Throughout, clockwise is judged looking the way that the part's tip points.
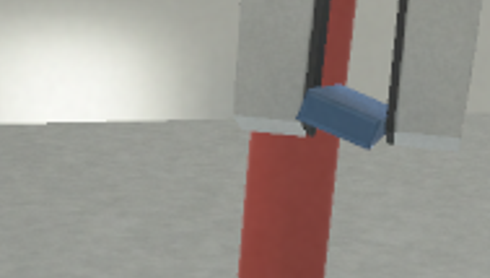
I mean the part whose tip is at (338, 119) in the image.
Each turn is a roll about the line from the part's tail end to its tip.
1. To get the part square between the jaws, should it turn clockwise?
Yes
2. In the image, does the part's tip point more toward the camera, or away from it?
Toward
